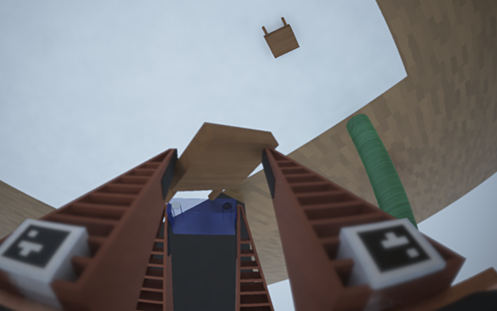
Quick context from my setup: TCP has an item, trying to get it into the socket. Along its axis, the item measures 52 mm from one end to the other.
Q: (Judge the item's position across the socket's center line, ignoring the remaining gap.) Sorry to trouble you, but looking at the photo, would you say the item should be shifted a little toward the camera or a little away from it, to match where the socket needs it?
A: away

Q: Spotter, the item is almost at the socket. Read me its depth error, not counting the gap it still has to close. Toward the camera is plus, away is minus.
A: +1 mm

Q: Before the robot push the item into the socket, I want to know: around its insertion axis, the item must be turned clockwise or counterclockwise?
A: Clockwise

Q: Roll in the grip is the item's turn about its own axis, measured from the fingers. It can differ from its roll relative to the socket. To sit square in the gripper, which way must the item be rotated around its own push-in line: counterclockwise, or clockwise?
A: It must be rotated clockwise, by 27 degrees.

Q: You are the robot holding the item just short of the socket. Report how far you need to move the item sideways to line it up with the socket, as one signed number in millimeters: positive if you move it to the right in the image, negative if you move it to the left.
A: +6 mm

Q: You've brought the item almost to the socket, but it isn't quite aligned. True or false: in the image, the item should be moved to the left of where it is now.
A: False

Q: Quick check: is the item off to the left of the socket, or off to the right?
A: It's off to the left.

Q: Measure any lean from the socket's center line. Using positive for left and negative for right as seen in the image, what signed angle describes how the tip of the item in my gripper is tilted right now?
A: 32°
